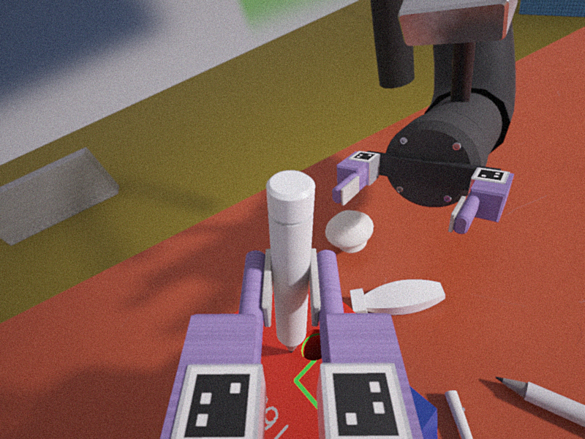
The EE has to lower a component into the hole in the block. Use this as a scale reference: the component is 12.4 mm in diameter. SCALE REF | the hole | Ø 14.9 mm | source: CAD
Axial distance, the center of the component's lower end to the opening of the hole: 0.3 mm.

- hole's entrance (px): (314, 344)
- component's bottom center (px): (291, 351)
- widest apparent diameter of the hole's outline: 33 px
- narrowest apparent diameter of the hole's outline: 30 px
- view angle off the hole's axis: 29 deg
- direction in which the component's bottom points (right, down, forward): [0.00, 0.73, 0.68]
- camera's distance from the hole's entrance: 15.6 cm
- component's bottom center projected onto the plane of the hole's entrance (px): (291, 352)
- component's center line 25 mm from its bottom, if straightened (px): (272, 325)
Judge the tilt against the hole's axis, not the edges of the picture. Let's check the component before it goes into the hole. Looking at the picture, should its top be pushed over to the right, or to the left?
Left
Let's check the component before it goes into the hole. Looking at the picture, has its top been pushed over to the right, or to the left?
Right
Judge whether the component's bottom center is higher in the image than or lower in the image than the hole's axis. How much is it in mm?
2.0 mm lower
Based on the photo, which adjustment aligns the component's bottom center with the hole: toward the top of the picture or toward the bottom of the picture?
up
